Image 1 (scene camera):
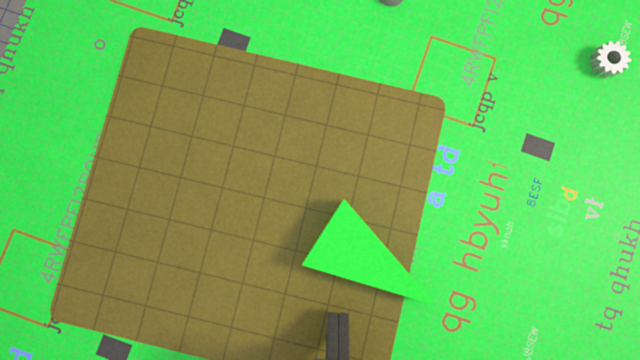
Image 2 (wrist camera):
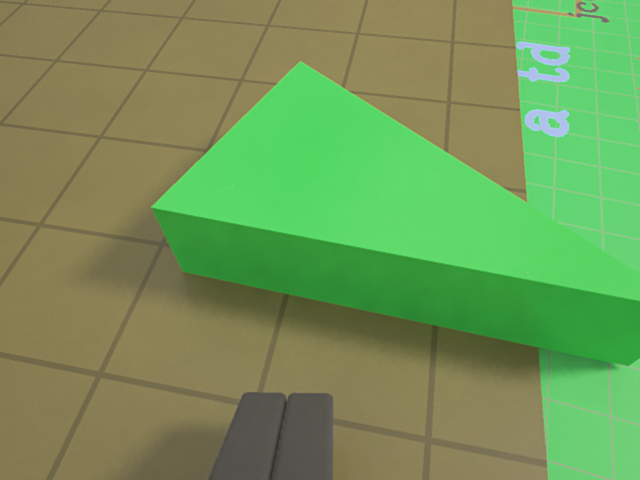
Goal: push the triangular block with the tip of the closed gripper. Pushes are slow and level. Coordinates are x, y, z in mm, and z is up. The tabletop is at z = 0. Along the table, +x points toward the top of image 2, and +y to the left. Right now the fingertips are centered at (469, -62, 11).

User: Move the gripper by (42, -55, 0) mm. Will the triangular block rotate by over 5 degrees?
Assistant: Yes
